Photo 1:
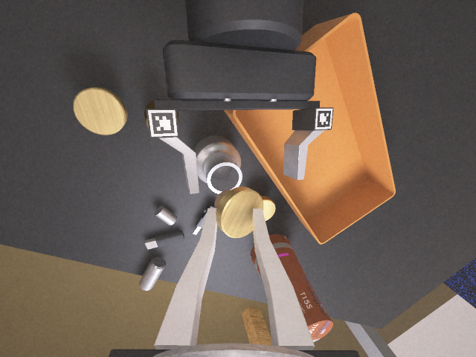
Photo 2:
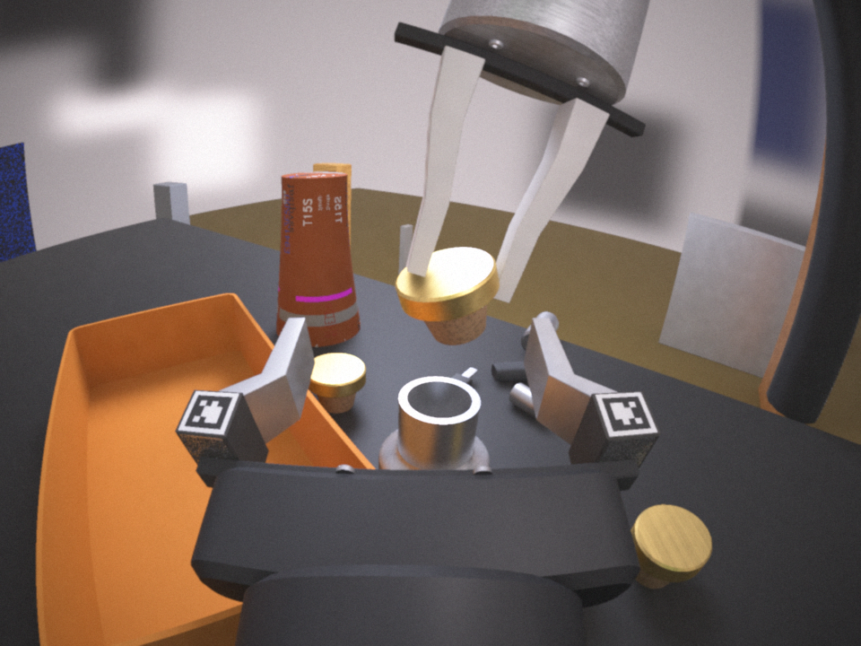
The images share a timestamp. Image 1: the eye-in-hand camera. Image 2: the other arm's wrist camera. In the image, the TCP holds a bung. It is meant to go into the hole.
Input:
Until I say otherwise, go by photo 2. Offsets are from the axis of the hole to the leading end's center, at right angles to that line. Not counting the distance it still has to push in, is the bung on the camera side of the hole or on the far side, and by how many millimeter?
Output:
On the far side, 5.3 mm.
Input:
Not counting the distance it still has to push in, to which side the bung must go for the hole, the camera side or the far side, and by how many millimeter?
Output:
To the camera side, 5.3 mm.
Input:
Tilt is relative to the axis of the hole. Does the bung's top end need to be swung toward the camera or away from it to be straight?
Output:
The top end needs to be swung away from the camera.
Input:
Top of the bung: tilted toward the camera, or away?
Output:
Toward
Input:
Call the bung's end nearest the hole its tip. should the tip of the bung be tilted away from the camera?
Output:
no
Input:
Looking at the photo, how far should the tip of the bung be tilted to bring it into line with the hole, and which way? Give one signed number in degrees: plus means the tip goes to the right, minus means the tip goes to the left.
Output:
-17°
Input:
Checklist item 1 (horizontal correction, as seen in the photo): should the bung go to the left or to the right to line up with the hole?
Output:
Left
